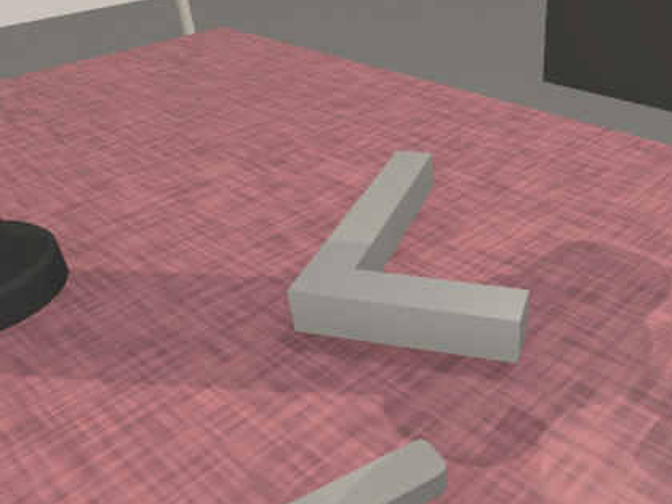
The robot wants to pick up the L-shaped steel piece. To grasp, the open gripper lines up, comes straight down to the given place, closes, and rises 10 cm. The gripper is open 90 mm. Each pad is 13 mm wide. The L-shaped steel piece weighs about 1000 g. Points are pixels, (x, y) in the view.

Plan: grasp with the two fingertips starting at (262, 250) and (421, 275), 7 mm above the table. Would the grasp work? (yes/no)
yes
